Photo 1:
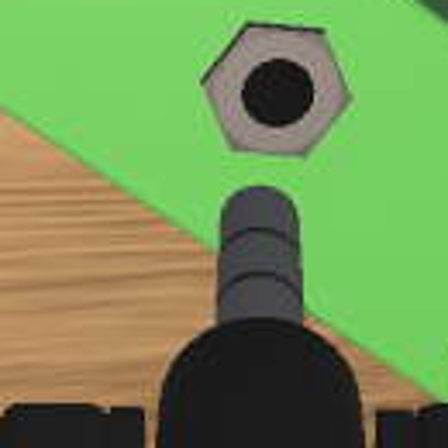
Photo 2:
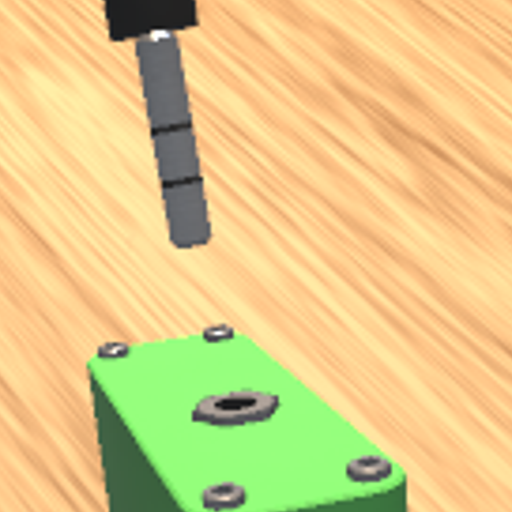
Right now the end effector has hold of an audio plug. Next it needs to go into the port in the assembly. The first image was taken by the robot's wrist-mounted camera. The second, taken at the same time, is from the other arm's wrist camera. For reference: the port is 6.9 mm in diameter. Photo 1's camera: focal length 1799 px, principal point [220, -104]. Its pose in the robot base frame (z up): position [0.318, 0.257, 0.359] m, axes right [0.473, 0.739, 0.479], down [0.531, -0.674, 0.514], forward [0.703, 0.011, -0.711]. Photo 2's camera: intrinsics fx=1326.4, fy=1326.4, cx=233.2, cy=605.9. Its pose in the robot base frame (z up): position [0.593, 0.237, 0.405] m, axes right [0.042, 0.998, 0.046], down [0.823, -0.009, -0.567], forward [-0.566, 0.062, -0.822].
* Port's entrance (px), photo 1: [277, 93]
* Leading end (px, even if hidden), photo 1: [259, 217]
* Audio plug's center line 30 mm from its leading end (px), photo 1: [260, 409]
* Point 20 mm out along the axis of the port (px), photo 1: [308, 182]
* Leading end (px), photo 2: [192, 246]
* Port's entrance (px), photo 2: [235, 403]
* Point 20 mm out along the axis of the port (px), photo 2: [222, 276]
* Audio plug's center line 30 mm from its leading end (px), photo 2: [154, 33]
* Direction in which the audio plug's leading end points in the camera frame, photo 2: [0.17, 0.92, 0.35]
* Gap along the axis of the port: 2.45 cm
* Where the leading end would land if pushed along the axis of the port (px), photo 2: [209, 401]
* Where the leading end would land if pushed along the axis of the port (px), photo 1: [228, 102]

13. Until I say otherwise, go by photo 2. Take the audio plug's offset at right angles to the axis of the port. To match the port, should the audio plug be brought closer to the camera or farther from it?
Closer

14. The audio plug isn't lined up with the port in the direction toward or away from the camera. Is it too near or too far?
Too far

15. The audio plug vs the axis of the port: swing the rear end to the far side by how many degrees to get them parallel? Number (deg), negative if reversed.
-6

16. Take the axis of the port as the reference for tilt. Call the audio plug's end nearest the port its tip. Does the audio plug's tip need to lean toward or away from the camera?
It needs to lean away from the camera.

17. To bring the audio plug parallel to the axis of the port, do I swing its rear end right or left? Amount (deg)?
Right, 4°

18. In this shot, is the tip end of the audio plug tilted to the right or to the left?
It's tilted to the right.

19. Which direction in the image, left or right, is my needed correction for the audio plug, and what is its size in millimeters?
Right, 4.1 mm

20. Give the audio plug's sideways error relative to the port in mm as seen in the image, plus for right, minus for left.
-4.1 mm

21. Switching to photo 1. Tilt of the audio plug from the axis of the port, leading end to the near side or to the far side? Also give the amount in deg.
Far side, 4°

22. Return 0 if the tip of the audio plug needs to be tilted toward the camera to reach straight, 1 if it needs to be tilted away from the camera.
0
